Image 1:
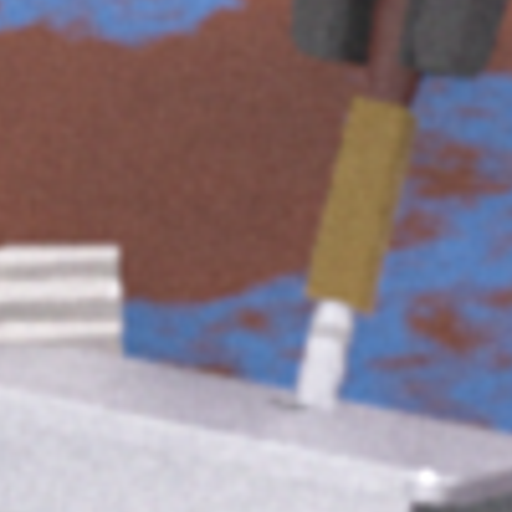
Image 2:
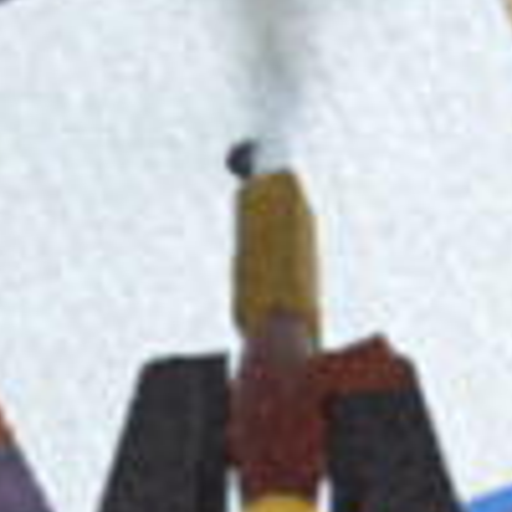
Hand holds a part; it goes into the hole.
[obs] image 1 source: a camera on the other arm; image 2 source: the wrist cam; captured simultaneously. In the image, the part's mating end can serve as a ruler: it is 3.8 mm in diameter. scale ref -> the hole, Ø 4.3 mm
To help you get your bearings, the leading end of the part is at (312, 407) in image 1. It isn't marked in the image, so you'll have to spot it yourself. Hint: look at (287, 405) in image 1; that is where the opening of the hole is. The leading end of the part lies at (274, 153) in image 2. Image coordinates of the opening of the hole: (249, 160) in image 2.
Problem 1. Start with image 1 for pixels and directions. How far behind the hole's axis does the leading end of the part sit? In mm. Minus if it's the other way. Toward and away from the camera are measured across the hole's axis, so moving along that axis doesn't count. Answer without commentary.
-1
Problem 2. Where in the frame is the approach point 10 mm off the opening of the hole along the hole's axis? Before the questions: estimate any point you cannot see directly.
(307, 302)
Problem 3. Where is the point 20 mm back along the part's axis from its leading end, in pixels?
(363, 204)
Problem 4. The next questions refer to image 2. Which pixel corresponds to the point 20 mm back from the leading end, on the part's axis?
(275, 266)
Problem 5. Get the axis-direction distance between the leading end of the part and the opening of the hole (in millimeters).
0 mm
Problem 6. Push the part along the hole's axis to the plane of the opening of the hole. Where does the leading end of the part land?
(274, 151)
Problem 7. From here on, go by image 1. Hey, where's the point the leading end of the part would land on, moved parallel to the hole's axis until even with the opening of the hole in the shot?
(311, 410)
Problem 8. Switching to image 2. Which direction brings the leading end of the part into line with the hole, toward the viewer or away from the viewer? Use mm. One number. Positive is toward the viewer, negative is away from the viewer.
-1
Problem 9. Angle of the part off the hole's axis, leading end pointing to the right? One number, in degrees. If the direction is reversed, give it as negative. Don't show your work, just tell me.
0
